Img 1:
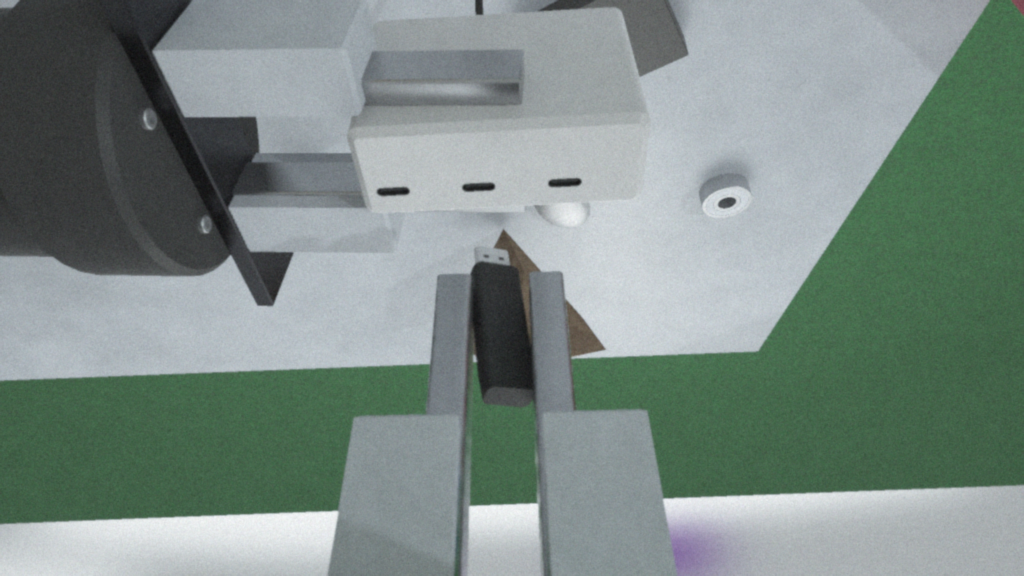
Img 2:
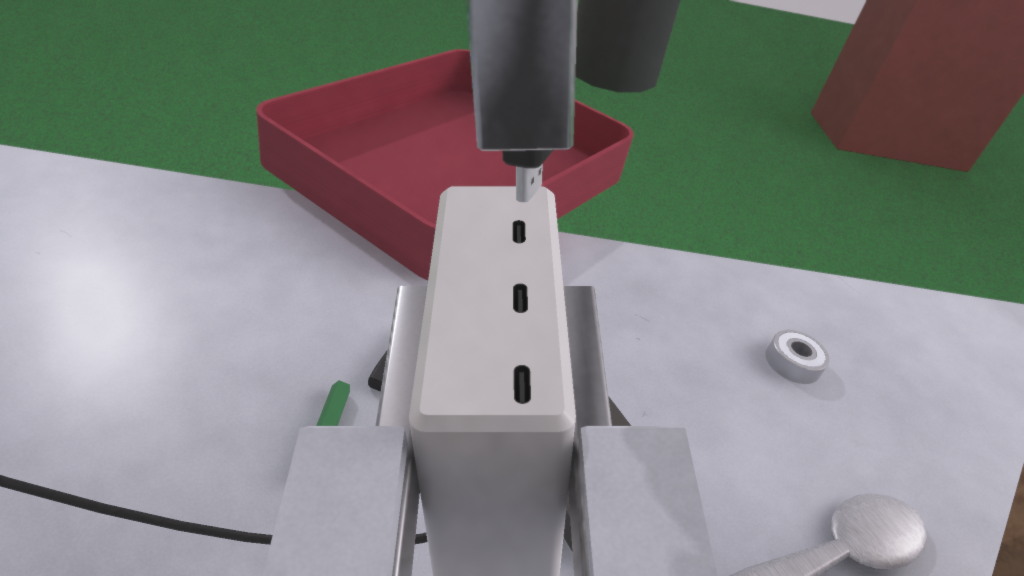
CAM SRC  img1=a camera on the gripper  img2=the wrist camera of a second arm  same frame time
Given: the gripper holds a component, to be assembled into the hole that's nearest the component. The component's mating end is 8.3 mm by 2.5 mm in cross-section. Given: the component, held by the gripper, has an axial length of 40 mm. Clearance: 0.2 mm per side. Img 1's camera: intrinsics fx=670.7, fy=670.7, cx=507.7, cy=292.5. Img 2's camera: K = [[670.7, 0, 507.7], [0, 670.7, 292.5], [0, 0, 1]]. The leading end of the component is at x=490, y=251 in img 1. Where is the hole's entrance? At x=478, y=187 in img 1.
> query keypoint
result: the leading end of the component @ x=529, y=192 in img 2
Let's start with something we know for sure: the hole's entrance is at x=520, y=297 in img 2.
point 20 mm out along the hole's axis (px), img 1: x=477, y=242
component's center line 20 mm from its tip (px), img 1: x=499, y=317
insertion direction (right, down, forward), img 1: [-0.02, -0.75, 0.66]
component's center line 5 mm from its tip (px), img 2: x=529, y=166
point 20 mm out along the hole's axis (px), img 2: x=521, y=210
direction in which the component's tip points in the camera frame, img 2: [0.00, 0.81, 0.58]
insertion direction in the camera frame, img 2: [0.00, 0.76, 0.65]
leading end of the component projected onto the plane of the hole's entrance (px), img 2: x=526, y=287
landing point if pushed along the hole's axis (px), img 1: x=490, y=190
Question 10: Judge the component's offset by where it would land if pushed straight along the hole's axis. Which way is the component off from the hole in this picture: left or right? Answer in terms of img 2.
right
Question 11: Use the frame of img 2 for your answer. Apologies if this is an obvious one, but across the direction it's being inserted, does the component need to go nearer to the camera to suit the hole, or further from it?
nearer
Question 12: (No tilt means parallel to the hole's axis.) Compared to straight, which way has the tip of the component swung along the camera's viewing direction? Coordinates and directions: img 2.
Toward the camera
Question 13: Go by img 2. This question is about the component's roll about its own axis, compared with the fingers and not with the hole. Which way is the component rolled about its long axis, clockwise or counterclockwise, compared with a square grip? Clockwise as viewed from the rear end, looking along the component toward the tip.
clockwise
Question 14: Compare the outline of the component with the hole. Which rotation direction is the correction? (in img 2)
Counterclockwise
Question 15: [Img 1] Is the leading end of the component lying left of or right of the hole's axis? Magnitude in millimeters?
3.1 mm right
